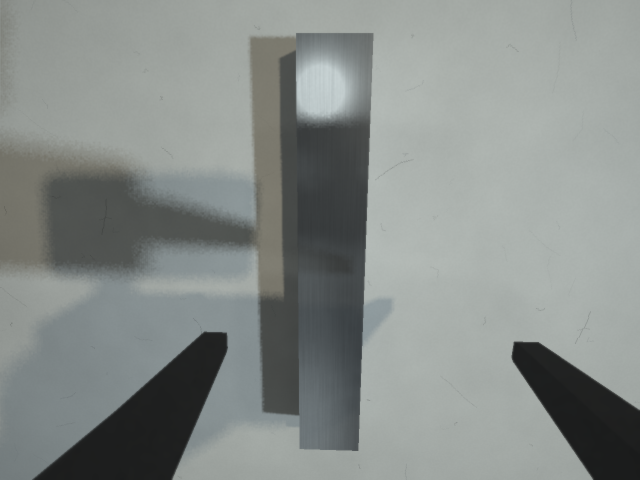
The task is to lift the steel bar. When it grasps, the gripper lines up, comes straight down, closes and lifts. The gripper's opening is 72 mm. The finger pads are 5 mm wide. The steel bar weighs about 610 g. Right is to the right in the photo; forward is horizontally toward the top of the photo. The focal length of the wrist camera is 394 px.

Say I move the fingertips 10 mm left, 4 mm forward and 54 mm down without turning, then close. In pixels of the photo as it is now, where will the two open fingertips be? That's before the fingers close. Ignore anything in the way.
(237, 261) and (425, 266)

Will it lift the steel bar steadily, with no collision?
Yes
